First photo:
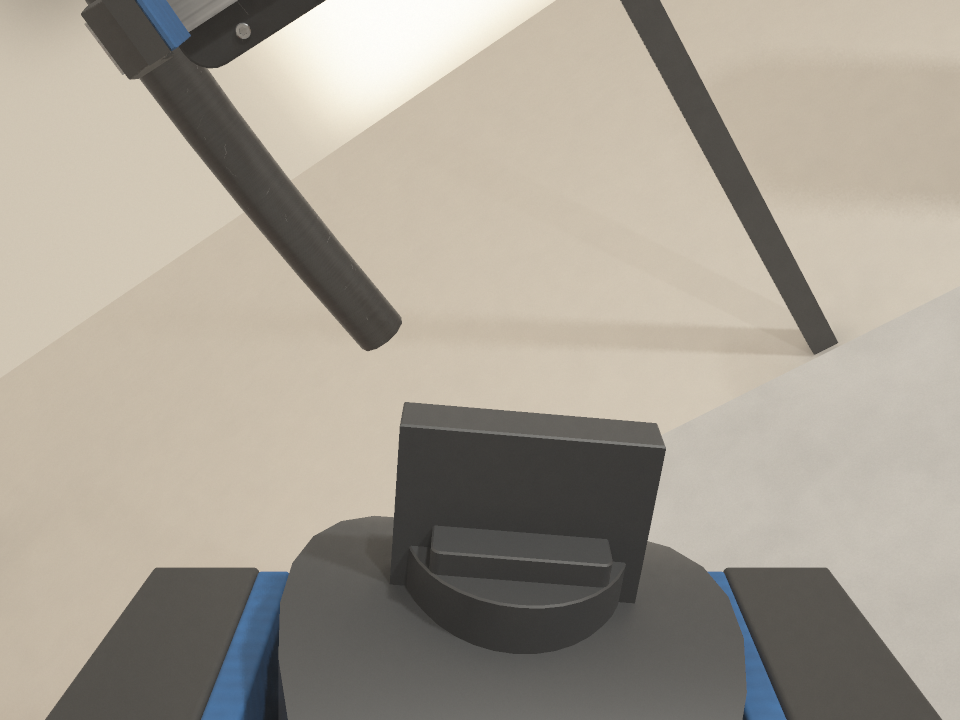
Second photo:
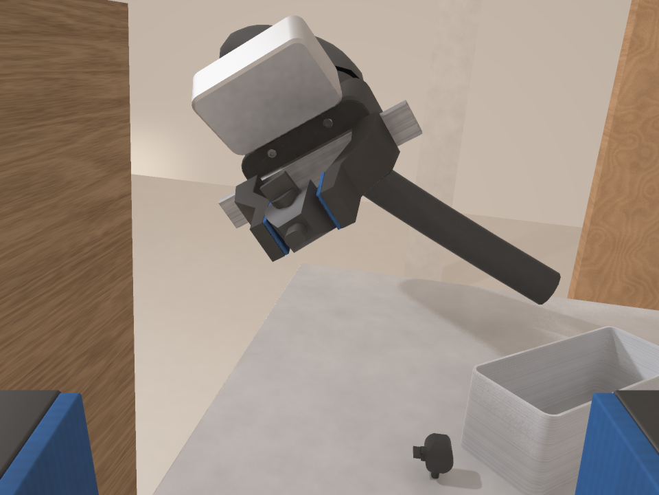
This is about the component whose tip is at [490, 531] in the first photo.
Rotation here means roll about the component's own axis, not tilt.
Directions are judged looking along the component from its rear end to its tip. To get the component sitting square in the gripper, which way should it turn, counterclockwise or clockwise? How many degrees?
Counterclockwise, 5.3°

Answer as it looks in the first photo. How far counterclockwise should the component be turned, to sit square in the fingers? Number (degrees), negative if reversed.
+5.3

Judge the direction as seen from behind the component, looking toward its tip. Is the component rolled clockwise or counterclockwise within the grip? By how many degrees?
Clockwise, 5.3°
